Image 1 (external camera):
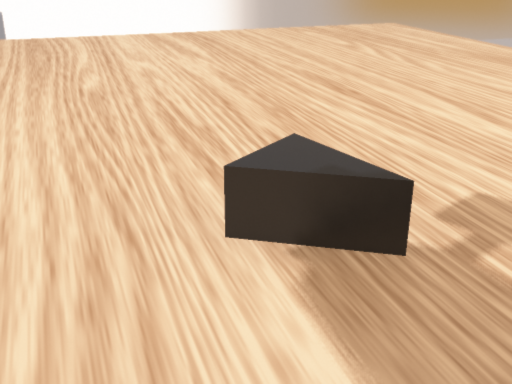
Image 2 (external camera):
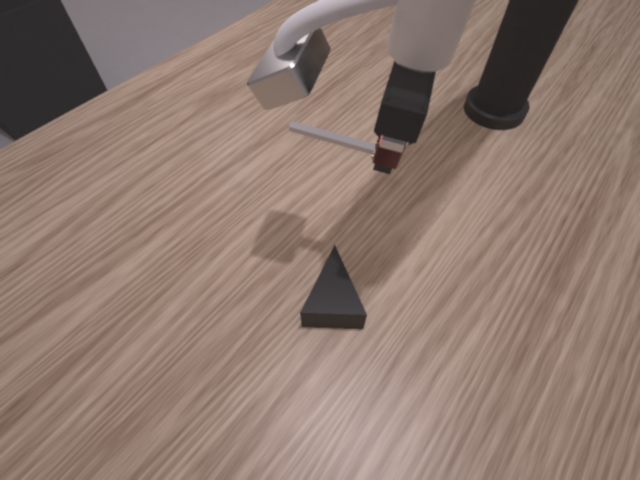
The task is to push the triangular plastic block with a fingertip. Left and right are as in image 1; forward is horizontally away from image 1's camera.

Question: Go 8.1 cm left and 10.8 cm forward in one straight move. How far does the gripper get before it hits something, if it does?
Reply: All the way
